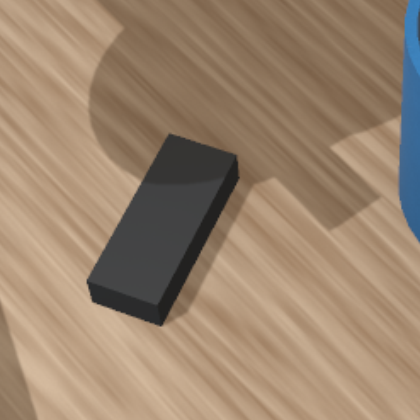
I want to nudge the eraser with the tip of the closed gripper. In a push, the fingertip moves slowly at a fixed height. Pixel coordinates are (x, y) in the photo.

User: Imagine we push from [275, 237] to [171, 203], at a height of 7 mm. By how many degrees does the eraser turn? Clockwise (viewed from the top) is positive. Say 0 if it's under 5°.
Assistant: -36
